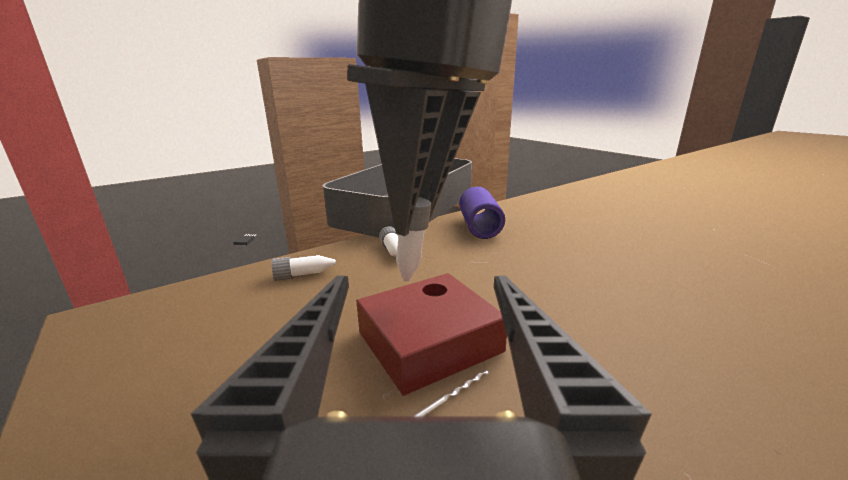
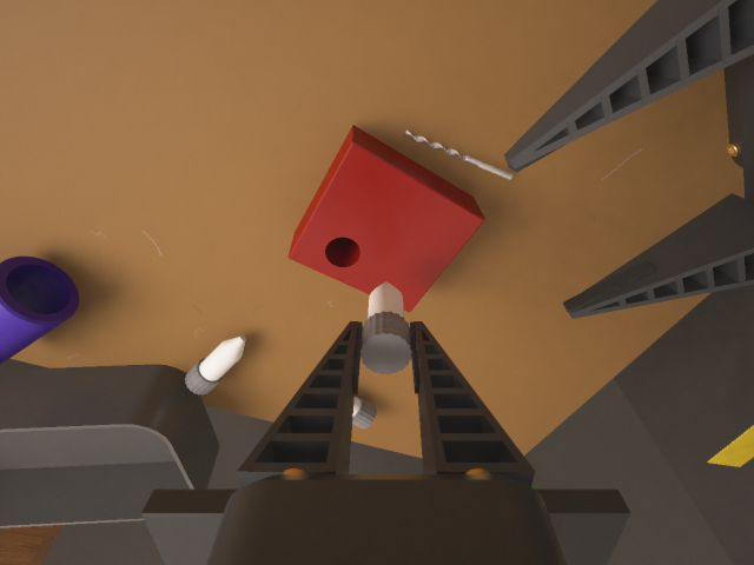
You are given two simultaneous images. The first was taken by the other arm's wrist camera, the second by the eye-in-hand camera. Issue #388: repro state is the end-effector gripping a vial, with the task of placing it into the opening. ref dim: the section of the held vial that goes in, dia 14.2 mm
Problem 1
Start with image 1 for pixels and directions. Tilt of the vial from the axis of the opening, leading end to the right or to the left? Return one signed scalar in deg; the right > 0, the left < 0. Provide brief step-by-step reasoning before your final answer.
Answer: Leading end at [406, 280]
30 mm back along its center line: [411, 233]
If it were straight, that would be at [404, 232]
The difference has a component of 7.0 px to the right
At about 1.8 px/mm, that's 7.0 / 1.8 = 3.9 mm
Its back end leans asin(3.9 / 30) = 7° that way, so its leading end points to the left
So: -7

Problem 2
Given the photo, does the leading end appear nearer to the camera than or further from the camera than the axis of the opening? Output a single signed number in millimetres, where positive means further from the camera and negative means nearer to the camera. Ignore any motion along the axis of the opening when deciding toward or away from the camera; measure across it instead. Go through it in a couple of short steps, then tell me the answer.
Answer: Image 1: leading end at [406, 280], opening at [434, 289]
Image 2: leading end at [386, 285], opening at [342, 252]
Let g be the gap along the axis, d the offset away from image 1's camera, and s the offset to the right in image 1
s ≈ -17.3 mm
In image 1 it looks 5.6 mm out along the axis: 0.86 g + 0.51 d + 0.02 s = 5.6
In image 2 it looks 19.9 mm across the axis (right is positive): -0.81 d - 0.59 s = 19.9
Solving: g = 14.0 mm, d = -12.0 mm
So: -12.0
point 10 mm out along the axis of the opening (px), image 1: [434, 275]
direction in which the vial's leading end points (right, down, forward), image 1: [-0.11, 0.91, 0.40]
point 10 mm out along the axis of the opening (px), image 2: [342, 264]
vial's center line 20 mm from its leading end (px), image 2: [386, 309]
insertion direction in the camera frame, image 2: [-0.05, -0.58, 0.81]
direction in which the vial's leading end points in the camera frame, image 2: [0.00, -0.48, 0.88]
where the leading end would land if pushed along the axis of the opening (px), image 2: [384, 268]
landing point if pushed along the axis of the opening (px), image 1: [406, 300]
